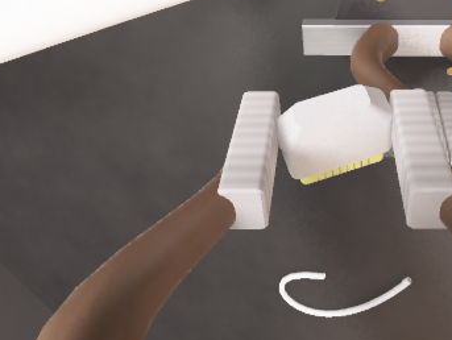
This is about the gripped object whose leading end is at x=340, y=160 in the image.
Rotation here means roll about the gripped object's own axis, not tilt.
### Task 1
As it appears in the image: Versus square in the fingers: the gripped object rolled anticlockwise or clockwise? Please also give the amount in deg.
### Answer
anticlockwise, 16°
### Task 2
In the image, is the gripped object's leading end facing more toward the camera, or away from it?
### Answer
away
